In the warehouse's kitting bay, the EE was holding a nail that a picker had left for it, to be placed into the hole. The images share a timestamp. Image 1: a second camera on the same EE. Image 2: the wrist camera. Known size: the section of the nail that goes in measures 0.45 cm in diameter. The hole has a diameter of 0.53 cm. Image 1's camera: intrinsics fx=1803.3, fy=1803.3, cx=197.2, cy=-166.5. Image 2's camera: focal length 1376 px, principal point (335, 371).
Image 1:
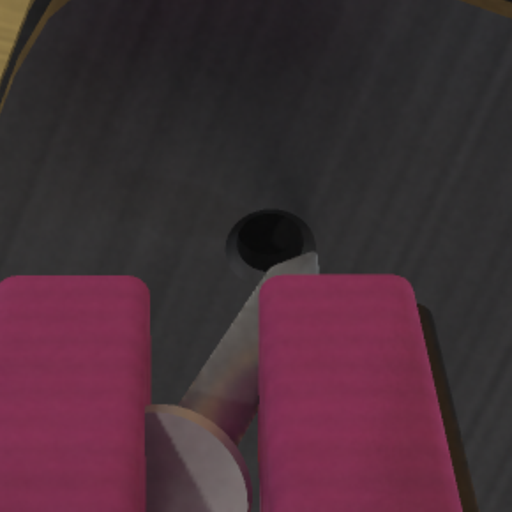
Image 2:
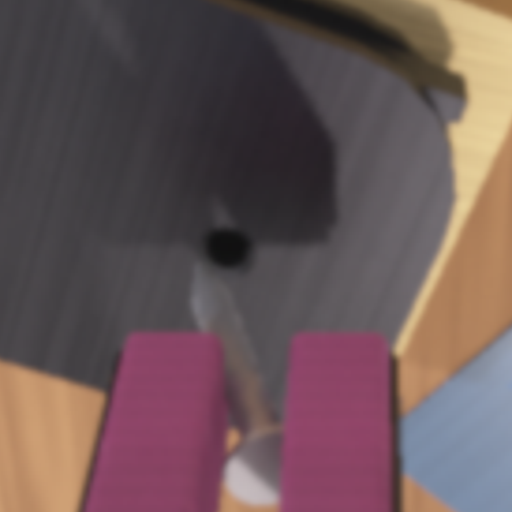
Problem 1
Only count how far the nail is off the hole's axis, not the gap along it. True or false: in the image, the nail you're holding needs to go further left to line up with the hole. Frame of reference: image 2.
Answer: False
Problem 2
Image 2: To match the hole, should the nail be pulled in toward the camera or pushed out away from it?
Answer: Pulled in
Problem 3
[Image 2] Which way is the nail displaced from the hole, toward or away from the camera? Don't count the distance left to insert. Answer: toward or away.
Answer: away
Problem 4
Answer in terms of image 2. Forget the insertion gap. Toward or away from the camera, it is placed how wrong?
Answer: Too far away from the camera
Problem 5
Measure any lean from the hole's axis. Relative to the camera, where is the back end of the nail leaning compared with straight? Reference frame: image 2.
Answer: Away from the camera
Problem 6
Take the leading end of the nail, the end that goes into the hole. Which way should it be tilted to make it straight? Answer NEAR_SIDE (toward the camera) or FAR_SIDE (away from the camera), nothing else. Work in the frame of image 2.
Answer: FAR_SIDE
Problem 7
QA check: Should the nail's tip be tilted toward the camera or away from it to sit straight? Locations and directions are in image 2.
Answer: The tip should be tilted 4° away from the camera.
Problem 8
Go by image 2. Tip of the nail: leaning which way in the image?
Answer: Left
